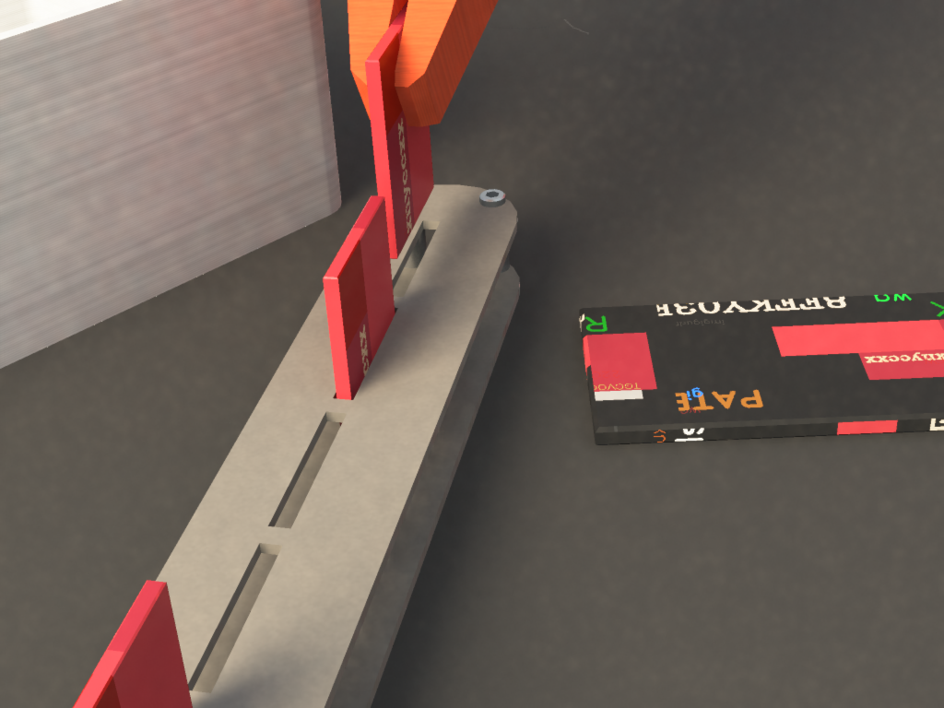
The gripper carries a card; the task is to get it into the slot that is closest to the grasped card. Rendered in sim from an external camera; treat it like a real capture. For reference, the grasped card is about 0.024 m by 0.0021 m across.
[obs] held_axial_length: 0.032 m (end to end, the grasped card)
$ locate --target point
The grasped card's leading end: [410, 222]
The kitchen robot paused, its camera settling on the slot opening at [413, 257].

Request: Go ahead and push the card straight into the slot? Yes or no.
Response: Yes. It's lined up and straight, so guide it straight in.

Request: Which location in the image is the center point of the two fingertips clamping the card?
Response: [394, 106]

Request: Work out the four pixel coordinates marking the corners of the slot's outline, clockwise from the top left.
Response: [422, 220], [440, 221], [403, 297], [384, 295]

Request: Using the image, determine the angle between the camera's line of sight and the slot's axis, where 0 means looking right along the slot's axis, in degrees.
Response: 61°

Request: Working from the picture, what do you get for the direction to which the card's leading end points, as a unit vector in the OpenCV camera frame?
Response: [0.05, 0.84, 0.54]

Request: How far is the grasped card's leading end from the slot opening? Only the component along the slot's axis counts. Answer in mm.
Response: 6.5 mm

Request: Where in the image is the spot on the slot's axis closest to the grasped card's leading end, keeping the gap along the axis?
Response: [410, 221]

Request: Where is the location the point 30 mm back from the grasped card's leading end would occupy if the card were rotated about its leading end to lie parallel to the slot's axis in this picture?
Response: [396, 42]

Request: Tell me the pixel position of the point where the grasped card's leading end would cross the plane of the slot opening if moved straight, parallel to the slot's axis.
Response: [413, 258]
